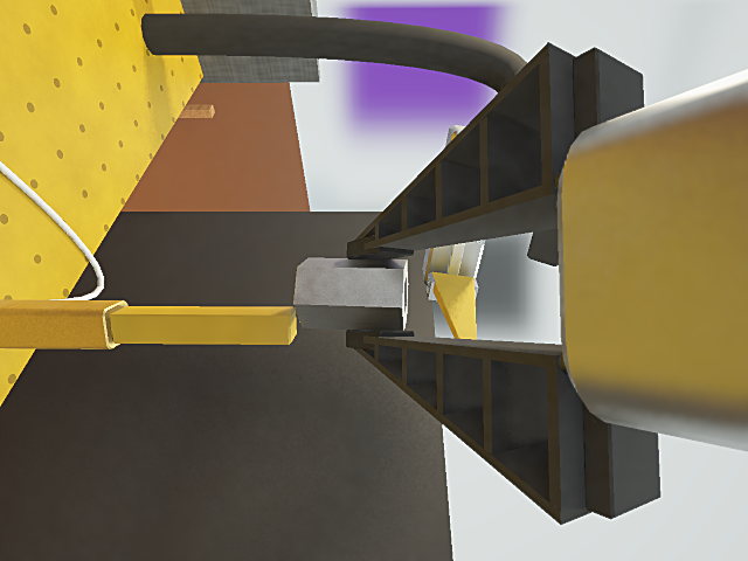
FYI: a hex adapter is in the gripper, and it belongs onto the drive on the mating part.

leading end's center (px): [304, 292]
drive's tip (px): [293, 325]
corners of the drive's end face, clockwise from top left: [295, 309], [296, 333], [291, 342], [290, 317]
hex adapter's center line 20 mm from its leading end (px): [351, 293]
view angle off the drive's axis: 78 degrees
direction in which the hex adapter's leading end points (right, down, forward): [-0.99, -0.02, 0.14]
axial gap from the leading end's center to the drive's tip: 0.45 cm
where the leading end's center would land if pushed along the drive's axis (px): [293, 292]
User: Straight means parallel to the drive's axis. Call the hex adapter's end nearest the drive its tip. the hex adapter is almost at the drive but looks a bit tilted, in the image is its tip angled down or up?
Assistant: its tip is angled up.
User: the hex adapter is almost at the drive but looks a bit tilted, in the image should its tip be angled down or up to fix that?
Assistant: its tip should be angled down.
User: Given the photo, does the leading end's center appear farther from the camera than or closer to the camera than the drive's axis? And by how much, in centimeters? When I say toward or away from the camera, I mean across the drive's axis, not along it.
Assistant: Hard to tell from this view: probably between 0.30 cm closer and 0.70 cm farther. A closer look or another angle would help.
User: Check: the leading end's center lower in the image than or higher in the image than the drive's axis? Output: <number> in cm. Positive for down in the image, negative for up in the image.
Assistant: -1.38
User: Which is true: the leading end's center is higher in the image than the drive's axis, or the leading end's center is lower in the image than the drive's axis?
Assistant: higher
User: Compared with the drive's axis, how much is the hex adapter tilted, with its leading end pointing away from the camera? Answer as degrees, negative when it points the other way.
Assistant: 7
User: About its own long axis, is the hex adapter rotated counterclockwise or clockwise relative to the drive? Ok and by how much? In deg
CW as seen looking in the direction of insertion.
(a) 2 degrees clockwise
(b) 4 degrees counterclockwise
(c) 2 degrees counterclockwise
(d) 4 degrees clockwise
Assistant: b
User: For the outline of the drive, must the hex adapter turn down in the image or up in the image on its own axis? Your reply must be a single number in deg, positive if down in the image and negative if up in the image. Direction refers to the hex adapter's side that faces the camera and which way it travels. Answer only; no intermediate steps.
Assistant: -4
